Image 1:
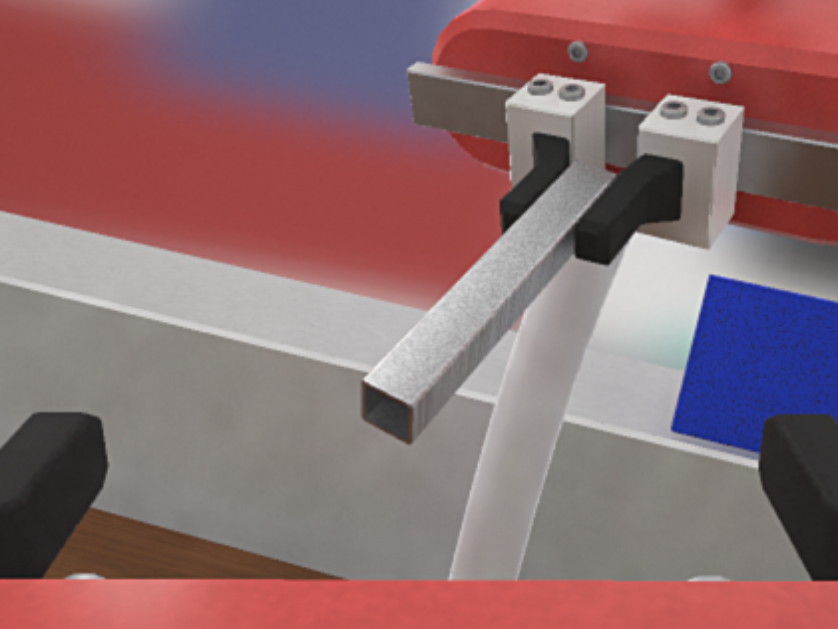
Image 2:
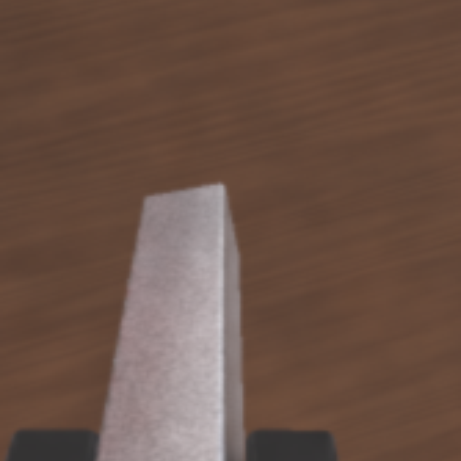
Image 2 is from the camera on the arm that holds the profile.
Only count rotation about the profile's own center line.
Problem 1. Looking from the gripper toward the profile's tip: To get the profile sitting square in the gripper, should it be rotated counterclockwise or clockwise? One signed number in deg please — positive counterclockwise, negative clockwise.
-11
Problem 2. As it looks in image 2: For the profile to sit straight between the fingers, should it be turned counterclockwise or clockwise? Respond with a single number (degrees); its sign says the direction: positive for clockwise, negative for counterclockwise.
11
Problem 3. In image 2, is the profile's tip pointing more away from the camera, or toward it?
away
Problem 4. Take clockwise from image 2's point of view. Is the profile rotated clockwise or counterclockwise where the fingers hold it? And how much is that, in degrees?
11° counterclockwise
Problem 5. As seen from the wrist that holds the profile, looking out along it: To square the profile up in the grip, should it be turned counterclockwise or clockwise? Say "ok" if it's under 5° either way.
clockwise
